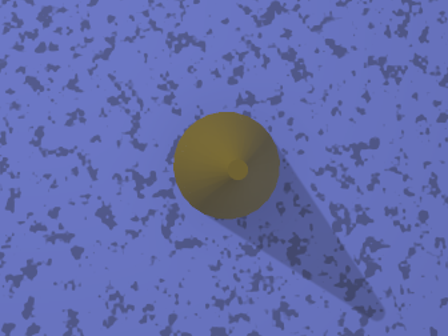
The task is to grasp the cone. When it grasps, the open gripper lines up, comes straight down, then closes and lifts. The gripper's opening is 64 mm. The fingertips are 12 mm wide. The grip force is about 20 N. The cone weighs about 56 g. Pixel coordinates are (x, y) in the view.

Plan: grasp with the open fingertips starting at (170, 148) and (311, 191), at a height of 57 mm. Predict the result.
It's held firmly, and lifts cleanly.
